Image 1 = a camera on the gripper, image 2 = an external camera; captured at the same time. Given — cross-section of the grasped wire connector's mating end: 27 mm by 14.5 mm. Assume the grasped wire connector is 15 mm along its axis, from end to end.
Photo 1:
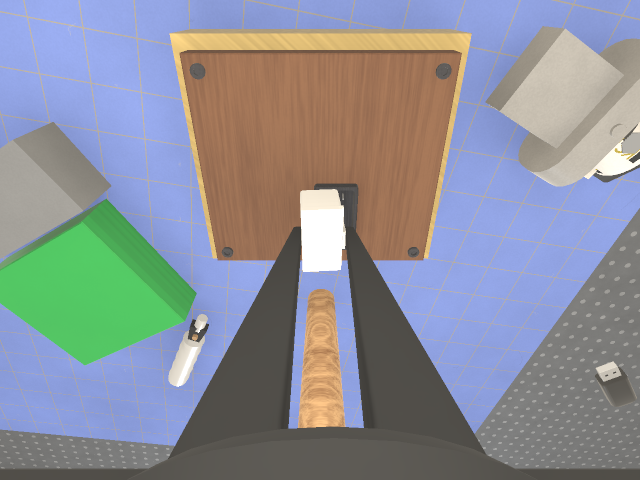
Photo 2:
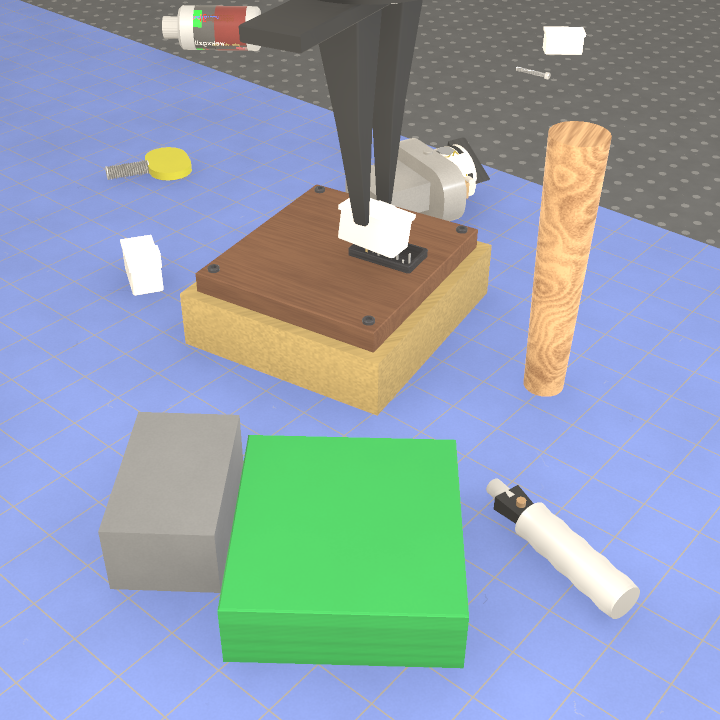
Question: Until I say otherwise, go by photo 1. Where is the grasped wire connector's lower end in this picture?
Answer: (318, 218)
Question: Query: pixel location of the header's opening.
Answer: (335, 220)
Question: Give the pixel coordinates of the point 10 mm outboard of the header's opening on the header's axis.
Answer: (336, 232)
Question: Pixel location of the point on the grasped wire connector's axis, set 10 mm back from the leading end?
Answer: (321, 233)
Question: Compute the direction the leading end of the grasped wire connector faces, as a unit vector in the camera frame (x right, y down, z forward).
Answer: [-0.08, -0.61, 0.79]
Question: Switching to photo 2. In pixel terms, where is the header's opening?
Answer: (388, 248)
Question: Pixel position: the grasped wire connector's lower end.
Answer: (372, 242)
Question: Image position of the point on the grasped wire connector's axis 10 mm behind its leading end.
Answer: (375, 221)
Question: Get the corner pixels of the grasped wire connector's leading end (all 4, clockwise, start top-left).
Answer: (336, 237), (353, 225), (408, 246), (392, 259)
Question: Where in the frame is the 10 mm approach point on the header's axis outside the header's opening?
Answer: (388, 227)
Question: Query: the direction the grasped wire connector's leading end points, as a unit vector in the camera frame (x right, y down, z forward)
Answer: [-0.12, 0.81, 0.57]
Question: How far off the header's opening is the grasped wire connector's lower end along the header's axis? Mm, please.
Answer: 5.4 mm
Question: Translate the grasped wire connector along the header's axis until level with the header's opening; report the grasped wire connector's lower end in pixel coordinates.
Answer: (372, 253)
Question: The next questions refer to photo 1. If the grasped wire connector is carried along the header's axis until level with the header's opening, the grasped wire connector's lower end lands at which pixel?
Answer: (318, 212)
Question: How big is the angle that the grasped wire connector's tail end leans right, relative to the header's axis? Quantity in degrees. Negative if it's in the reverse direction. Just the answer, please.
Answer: 4.6
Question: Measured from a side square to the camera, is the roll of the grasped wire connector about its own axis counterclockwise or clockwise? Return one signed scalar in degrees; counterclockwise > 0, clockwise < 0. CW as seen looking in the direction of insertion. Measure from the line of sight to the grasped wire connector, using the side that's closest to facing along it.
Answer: -6.9
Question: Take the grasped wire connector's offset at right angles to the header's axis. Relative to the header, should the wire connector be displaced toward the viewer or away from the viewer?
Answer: Away from the viewer
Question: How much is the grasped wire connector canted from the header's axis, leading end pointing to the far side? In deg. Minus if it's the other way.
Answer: -4.9
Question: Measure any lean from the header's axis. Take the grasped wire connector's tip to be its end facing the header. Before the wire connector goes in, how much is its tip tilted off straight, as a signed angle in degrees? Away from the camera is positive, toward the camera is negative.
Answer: -4.9°
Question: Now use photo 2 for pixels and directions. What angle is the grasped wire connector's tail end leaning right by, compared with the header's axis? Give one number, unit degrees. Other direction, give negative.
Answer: 6.4
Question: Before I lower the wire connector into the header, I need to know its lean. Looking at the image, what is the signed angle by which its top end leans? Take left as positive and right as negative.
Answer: -6.4°
